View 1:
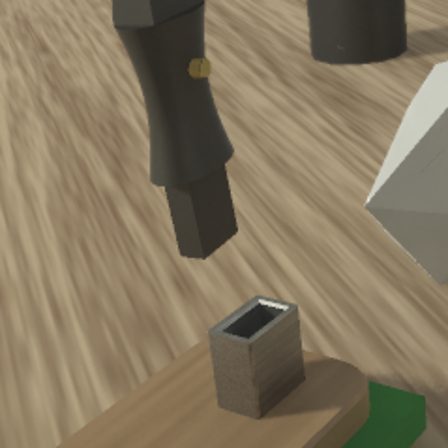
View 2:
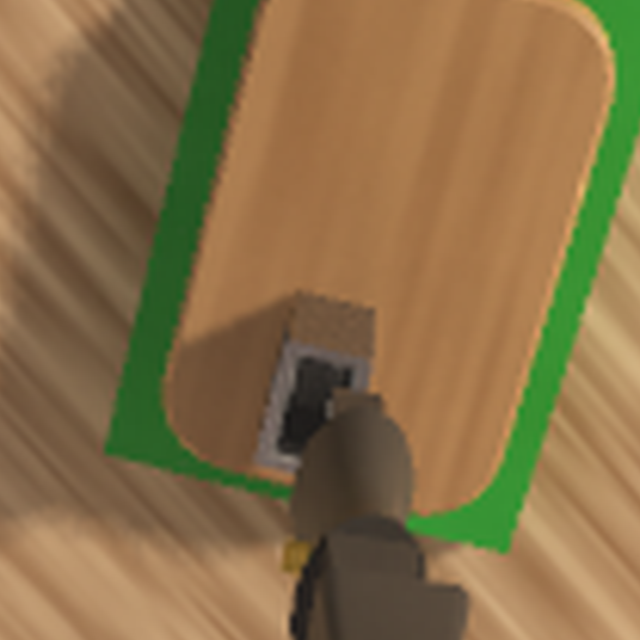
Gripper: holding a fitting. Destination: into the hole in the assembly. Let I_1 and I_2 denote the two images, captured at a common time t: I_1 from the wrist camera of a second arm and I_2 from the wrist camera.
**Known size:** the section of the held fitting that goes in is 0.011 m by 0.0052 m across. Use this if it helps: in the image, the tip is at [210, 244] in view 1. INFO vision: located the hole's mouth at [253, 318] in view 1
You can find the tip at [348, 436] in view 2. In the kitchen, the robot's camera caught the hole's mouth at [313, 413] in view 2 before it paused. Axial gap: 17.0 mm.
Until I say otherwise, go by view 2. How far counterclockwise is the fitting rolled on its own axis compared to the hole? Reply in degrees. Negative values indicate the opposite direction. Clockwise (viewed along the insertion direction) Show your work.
Across its tip, its midline runs from [325, 433] to [371, 440]
Matched to the hole, that would run from [325, 431] to [371, 442]
So it's rolled about 4° counterclockwise
=> 4
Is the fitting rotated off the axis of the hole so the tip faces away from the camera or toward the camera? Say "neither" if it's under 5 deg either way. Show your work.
If it were straight, the fitting would be seen about 24° from end-on
It's seen about 22° from end-on
Its tail end leans 24 - 22 = 2° toward the camera, so its tip points away from the camera
=> neither
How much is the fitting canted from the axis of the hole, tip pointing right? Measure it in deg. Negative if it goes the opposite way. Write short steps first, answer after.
Tip at [348, 436]
30 mm back along its center line: [356, 556]
If it were straight, that would be at [337, 567]
The difference has a component of 17.3 px right
At about 10.86 px/mm, that's 17.3 / 10.86 = 1.6 mm
Its tail end leans asin(1.6 / 30) = 3° that way, so its tip points left
=> -3
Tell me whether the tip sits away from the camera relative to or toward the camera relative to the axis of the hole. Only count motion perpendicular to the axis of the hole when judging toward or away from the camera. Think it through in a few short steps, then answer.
View 2: tip at [348, 436], hole at [313, 413]
View 1: tip at [210, 244], hole at [253, 318]
Let g be the gap along the axis, d the offset away from view 2's camera, and s the offset to the right in view 2
s ≈ 4.0 mm
In view 2 it looks 2.0 mm out along the axis: 0.4 g + 0.92 d - 0.02 s = 2.0
In view 1 it looks 13.8 mm out along the axis: 0.88 g + 0.41 d + 0.25 s = 13.8
Solving: g = 16.9 mm, d = -5.1 mm
=> Toward
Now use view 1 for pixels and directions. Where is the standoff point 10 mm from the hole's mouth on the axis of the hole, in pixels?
[247, 270]
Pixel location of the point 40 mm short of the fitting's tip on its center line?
[162, 21]
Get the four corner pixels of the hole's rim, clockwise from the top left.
[220, 329], [258, 300], [285, 307], [247, 336]
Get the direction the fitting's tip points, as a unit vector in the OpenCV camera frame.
[0.14, 0.88, 0.45]
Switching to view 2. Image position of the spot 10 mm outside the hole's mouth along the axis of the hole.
[309, 449]
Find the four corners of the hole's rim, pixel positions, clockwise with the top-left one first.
[299, 358], [354, 372], [327, 467], [273, 453]
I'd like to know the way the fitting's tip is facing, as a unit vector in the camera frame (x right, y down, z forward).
[-0.08, -0.24, 0.97]
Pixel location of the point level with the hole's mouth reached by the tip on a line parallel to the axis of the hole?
[353, 375]
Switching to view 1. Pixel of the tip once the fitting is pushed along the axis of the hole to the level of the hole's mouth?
[221, 328]
